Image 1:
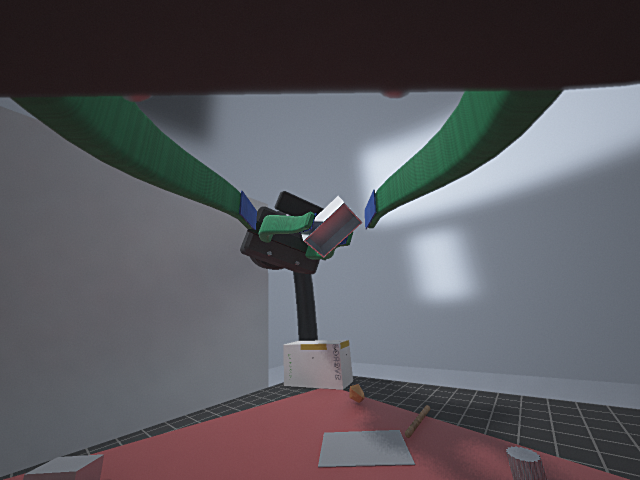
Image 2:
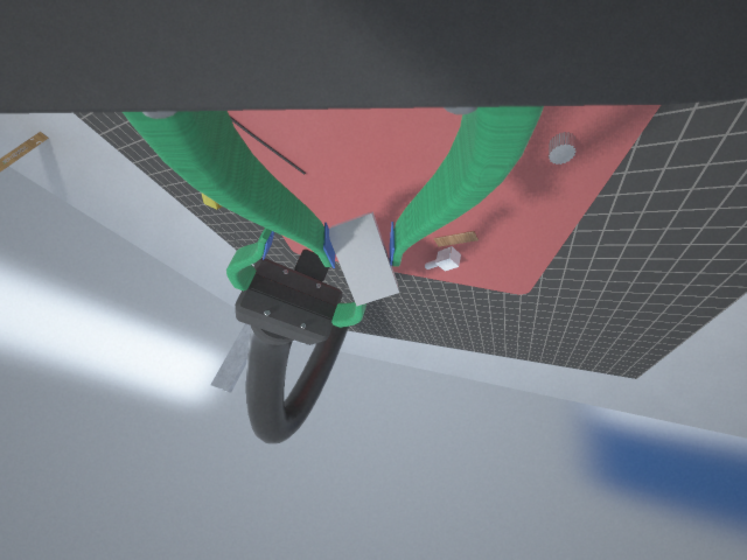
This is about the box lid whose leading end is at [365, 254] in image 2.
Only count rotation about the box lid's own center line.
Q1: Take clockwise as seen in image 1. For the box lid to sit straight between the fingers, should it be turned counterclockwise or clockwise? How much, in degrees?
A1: 19° counterclockwise
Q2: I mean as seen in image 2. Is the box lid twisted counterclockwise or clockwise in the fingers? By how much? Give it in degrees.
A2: 19° counterclockwise
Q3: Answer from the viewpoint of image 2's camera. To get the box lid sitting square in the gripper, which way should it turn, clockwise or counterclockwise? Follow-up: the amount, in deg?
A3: 19° clockwise
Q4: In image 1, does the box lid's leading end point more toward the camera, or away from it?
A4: toward
